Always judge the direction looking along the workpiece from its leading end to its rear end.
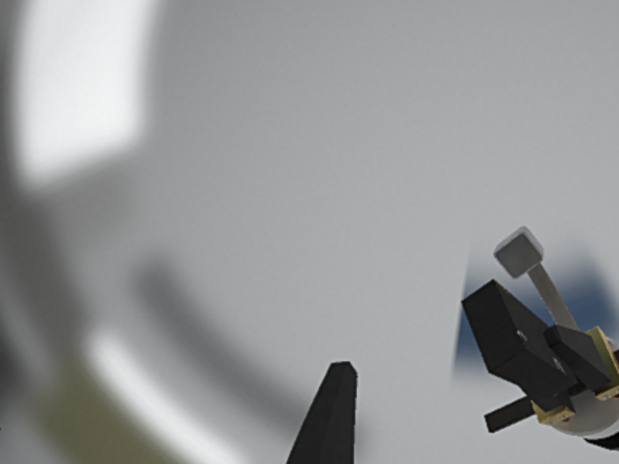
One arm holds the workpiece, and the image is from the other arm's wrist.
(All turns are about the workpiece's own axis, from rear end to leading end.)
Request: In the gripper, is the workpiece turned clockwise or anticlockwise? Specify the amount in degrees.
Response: 5° anticlockwise

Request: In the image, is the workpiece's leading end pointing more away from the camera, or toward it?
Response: toward

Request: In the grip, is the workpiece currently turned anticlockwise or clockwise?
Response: anticlockwise
